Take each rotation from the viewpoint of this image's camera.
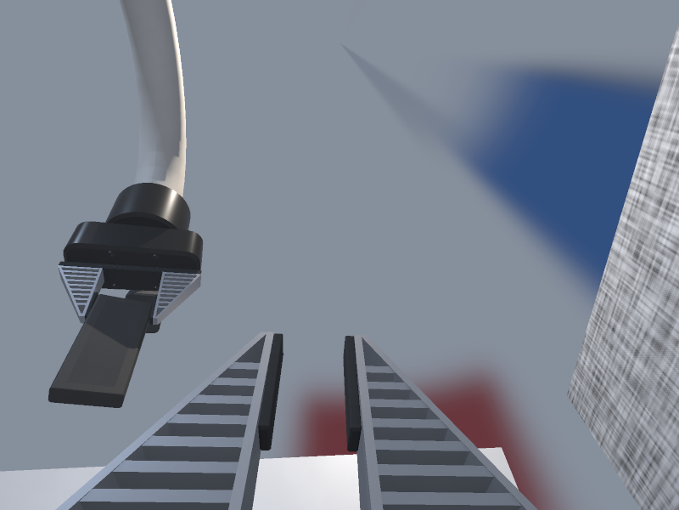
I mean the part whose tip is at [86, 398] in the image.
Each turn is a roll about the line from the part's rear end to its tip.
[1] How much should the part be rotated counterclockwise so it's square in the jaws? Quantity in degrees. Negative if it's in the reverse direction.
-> 10
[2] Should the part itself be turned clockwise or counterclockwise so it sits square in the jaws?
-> counterclockwise
